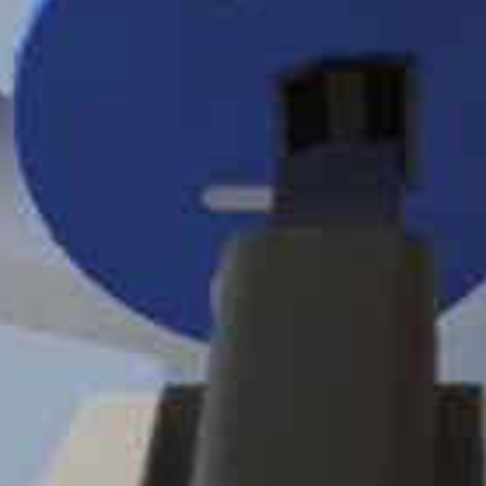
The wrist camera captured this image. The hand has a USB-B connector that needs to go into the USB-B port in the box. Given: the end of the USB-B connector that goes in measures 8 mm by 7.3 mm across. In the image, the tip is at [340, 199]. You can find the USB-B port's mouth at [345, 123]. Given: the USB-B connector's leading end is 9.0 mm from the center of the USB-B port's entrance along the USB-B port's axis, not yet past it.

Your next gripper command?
It's lined up and straight, so push it straight in.
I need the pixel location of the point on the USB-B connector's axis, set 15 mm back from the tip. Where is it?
[330, 342]
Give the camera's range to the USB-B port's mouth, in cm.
15.2 cm
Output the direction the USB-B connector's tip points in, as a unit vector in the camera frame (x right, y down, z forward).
[0.00, -0.61, 0.79]
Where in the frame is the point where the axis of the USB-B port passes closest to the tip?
[340, 199]
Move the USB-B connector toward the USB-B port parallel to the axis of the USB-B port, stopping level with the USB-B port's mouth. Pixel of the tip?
[345, 123]
